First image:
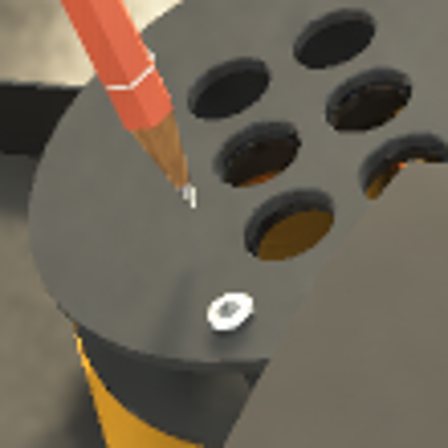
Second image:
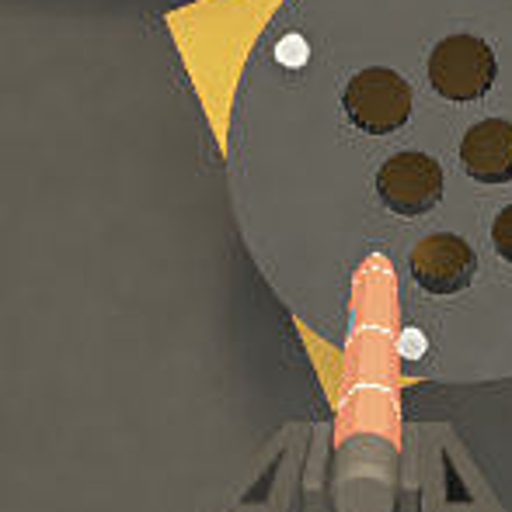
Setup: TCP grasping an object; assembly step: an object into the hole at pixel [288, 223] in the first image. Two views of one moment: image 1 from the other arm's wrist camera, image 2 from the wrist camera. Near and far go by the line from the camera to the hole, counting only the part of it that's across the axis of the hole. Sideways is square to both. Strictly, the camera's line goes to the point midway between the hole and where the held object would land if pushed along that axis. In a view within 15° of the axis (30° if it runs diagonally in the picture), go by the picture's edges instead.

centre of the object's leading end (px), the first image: [193, 204]
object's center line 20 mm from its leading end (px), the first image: [144, 106]
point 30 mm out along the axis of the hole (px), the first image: [214, 69]
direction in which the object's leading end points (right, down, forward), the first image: [0.30, 0.79, 0.53]
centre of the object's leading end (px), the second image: [377, 254]
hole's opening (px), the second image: [442, 265]
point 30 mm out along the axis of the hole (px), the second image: [445, 300]
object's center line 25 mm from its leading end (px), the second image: [375, 285]
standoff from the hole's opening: 4 mm
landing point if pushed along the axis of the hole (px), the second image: [377, 249]
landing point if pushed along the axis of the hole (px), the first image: [203, 225]
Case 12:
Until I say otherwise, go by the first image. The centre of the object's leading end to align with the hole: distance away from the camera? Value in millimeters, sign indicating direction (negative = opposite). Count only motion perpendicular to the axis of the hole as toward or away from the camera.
-9
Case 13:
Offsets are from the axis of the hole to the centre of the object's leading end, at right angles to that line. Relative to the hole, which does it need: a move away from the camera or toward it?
toward
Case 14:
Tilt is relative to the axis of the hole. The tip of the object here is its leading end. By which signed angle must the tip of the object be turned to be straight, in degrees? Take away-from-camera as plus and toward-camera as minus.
-2°
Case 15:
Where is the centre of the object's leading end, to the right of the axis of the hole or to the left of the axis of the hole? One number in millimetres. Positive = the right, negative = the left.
-11
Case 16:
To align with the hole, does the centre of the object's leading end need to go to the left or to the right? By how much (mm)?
11 mm right
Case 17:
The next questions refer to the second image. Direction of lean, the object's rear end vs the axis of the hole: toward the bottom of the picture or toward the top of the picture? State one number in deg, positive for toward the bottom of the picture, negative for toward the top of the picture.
1
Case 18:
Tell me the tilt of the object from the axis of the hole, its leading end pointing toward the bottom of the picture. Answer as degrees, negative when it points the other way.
-1
